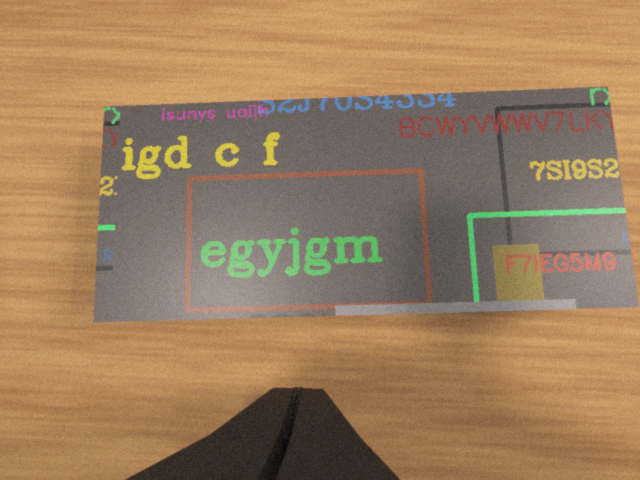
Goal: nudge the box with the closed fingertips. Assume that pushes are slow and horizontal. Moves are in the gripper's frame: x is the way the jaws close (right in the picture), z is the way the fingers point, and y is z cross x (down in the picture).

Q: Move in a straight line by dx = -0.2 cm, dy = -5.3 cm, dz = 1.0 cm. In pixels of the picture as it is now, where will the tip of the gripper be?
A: [297, 243]

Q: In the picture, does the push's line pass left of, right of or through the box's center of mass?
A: Left of it

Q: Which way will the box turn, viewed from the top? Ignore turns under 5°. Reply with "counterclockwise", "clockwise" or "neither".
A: clockwise
